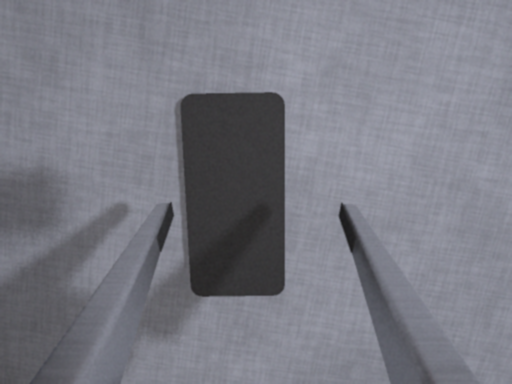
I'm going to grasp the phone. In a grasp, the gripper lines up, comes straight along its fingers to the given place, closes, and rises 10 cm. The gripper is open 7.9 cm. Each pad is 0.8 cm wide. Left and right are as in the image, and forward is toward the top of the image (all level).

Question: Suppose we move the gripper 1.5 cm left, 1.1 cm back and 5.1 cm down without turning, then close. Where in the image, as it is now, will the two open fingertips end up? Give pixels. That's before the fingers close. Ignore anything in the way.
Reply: (172, 208) and (294, 208)

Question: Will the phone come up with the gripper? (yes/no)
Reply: no

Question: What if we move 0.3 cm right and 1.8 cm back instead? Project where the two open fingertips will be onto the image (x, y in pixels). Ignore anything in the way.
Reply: (181, 244) and (344, 245)

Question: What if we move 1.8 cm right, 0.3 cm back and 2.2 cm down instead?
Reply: (216, 204) and (360, 205)

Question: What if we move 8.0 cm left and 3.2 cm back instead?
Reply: (13, 272) and (173, 272)

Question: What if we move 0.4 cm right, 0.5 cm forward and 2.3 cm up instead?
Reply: (166, 209) and (365, 210)

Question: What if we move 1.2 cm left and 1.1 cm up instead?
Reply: (139, 214) and (319, 215)

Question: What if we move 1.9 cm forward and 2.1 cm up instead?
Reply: (156, 174) and (356, 175)
